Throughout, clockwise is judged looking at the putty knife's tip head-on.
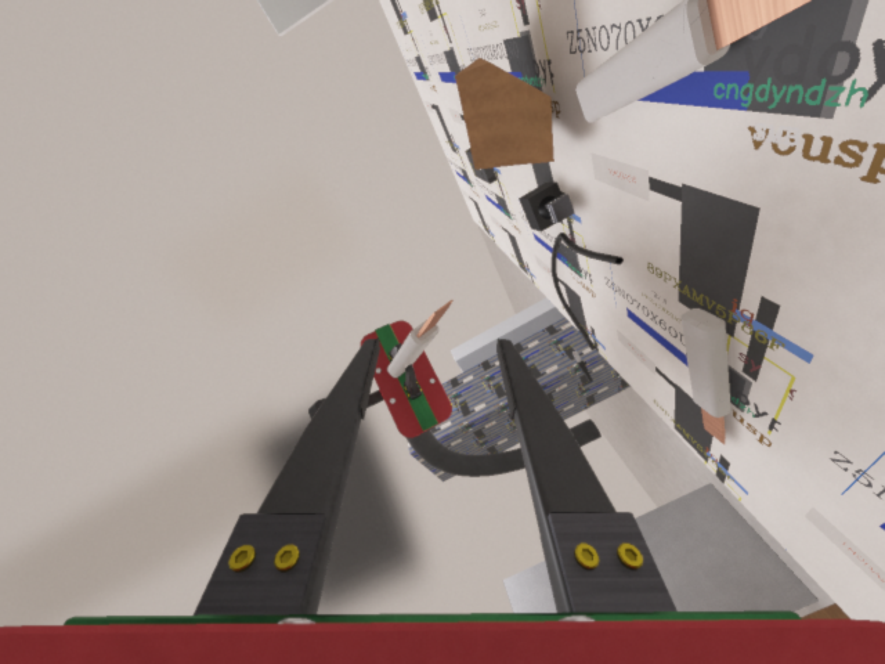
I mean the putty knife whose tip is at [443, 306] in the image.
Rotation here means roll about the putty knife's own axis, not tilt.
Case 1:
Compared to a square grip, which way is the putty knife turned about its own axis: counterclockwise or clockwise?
counterclockwise
